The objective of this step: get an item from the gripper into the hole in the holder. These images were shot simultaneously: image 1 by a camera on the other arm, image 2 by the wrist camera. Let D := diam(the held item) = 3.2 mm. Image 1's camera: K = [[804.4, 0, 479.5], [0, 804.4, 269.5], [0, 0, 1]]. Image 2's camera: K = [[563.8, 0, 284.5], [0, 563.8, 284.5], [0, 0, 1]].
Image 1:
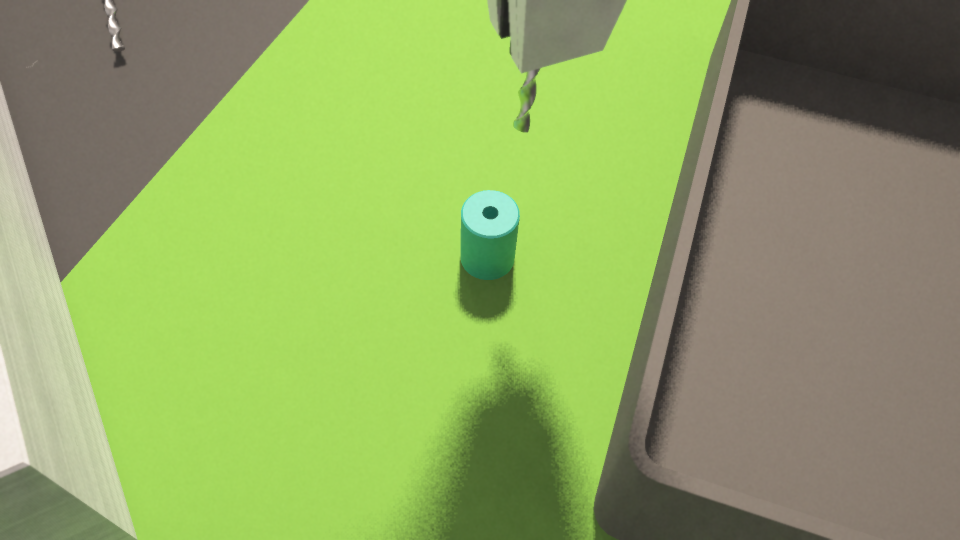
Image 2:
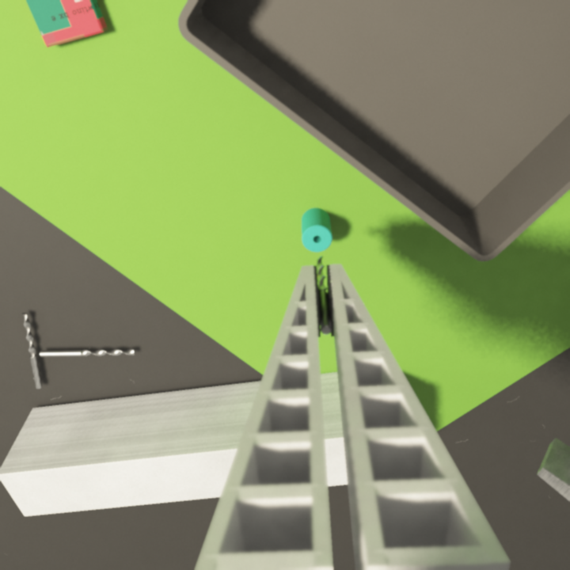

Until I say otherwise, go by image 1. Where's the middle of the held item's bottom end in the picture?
(520, 128)

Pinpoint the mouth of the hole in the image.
(490, 212)

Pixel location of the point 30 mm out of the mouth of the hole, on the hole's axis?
(496, 115)

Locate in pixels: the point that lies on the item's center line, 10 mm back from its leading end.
(527, 89)

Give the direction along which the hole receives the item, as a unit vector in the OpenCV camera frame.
[-0.03, 0.52, 0.85]

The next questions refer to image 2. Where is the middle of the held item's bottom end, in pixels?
(319, 258)

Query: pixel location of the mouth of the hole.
(317, 239)

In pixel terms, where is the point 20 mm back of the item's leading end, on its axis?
(322, 284)

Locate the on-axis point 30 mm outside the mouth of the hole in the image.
(320, 277)

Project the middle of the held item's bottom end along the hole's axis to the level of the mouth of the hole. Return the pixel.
(317, 228)

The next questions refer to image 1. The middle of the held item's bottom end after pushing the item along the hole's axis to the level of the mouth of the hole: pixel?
(512, 206)

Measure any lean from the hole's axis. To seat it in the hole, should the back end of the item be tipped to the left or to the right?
left

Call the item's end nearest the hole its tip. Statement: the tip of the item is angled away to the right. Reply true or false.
false

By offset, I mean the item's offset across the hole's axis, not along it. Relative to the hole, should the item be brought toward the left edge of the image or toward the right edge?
It should be brought toward the left edge.

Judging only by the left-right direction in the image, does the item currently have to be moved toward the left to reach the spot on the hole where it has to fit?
Yes

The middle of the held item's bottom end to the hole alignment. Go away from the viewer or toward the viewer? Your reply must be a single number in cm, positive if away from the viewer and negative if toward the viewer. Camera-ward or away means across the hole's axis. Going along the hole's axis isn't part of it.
-0.20

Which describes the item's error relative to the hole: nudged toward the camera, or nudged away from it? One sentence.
It's nudged away from the camera.
